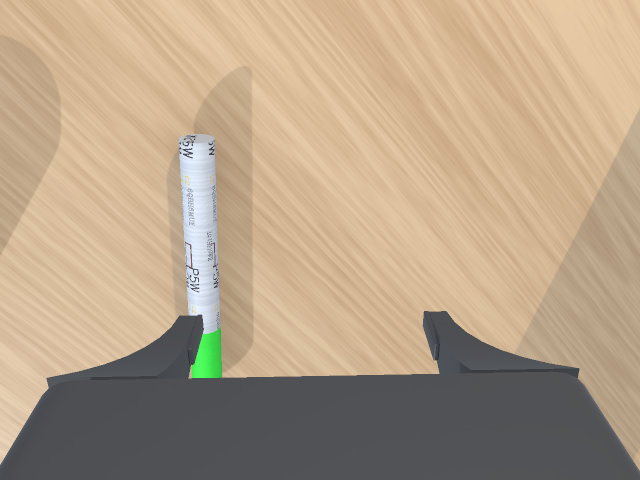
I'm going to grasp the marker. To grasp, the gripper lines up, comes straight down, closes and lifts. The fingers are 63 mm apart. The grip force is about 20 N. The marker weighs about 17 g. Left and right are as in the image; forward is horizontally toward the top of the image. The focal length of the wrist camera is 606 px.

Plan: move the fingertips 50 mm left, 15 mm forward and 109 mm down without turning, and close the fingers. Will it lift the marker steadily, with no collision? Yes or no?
No

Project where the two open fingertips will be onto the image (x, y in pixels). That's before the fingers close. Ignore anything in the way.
(123, 156) and (268, 154)
